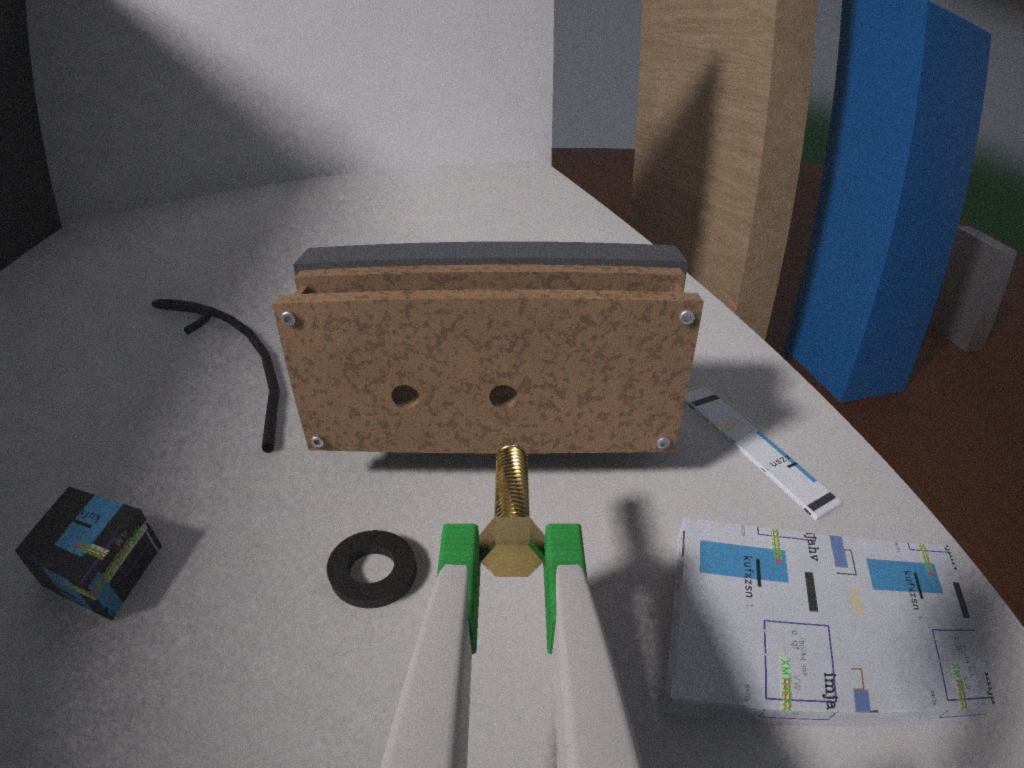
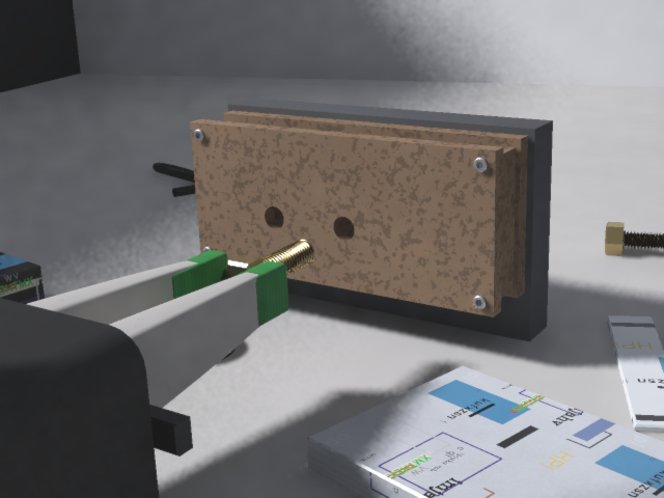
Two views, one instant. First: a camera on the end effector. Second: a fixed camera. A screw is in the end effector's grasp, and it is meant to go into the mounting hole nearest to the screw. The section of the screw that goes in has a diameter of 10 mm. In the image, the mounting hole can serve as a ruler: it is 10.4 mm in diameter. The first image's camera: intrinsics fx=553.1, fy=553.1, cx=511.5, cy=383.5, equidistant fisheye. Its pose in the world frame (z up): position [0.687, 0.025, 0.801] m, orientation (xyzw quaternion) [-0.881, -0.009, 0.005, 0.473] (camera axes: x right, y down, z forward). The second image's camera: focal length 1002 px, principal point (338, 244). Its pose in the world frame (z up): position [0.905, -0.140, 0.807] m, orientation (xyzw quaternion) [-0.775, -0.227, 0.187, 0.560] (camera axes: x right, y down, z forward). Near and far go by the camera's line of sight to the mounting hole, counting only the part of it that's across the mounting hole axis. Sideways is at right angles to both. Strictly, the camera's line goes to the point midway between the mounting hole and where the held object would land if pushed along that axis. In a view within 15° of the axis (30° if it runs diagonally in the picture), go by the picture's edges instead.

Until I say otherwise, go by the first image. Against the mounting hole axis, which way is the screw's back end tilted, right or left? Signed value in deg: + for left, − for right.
0
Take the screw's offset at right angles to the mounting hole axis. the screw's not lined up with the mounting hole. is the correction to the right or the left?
to the left
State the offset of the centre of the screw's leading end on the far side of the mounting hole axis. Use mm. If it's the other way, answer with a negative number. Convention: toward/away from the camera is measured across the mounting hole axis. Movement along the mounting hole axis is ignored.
0
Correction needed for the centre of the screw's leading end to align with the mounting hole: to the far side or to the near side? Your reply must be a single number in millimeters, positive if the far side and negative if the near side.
0
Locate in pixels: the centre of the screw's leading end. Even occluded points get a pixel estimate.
(511, 455)
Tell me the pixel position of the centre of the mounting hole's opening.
(503, 396)
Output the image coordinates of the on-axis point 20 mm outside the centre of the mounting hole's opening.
(502, 431)
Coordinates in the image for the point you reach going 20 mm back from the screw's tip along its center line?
(511, 501)
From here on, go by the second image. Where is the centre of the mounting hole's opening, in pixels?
(343, 228)
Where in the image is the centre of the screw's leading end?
(305, 251)
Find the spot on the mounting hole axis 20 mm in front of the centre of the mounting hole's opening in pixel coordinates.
(316, 241)
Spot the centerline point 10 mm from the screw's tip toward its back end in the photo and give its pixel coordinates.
(290, 258)
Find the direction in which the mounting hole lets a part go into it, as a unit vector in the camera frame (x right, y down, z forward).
[0.54, -0.27, 0.79]
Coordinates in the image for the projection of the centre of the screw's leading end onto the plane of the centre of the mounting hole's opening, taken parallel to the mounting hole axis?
(350, 229)
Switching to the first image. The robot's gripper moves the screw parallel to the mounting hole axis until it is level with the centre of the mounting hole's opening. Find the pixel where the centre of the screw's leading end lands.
(511, 396)
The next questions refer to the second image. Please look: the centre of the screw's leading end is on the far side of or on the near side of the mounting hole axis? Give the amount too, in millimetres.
3 mm to the near side
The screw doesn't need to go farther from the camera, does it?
Yes, it does.
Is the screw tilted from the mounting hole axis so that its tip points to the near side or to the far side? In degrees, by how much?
0°
